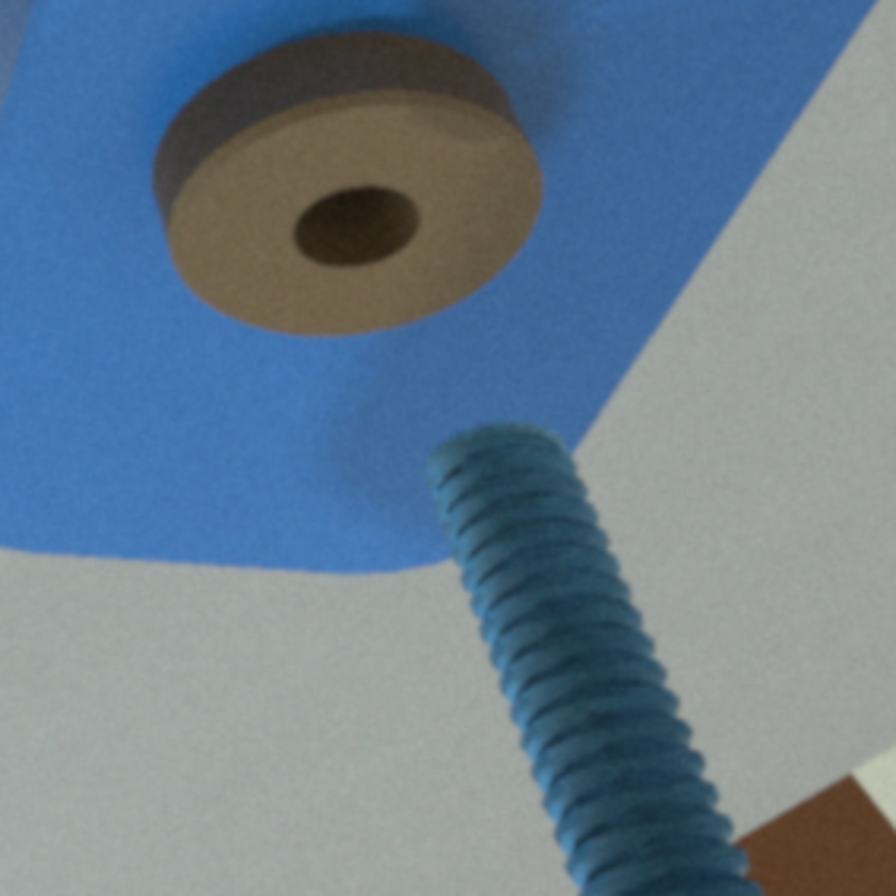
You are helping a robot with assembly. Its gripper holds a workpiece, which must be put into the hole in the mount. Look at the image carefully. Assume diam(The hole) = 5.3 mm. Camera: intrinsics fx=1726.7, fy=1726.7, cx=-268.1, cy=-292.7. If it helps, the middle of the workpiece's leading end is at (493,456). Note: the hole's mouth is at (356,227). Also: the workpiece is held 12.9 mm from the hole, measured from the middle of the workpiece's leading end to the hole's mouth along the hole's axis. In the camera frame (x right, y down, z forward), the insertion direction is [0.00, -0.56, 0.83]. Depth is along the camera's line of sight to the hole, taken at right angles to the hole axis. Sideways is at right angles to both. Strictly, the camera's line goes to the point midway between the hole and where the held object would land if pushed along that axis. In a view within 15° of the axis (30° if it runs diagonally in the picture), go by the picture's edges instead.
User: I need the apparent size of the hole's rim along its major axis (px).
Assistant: 129

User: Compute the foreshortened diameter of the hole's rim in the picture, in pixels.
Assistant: 80

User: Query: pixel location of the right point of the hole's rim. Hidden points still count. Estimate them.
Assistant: (418,210)

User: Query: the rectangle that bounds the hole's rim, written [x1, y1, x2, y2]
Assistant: [292, 185, 420, 268]

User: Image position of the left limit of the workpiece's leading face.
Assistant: (423,474)

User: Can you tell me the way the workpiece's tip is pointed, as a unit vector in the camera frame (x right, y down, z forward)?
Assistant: [-0.02, -0.60, 0.80]

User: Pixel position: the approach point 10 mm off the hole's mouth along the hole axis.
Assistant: (436,444)

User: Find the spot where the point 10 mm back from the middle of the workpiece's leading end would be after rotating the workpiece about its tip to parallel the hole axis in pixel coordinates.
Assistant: (615,765)

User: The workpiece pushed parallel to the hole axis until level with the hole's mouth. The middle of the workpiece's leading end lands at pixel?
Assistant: (377,165)

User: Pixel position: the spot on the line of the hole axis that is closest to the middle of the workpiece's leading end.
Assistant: (464,519)

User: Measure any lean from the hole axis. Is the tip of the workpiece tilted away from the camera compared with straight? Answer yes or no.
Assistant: no

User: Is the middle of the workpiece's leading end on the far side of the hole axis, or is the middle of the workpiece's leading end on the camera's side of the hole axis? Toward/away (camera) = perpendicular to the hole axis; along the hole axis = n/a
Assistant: Camera's side

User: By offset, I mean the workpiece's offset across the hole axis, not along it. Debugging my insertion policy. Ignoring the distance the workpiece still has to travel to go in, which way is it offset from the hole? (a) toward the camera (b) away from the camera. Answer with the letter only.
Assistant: a

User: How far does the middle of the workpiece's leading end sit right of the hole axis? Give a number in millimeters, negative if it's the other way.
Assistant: 2

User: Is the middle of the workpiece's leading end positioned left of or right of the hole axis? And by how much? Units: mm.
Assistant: 2 mm right

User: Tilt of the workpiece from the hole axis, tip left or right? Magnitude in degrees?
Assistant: 0 degrees

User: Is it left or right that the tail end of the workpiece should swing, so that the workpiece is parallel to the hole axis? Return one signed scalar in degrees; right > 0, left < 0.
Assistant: 0
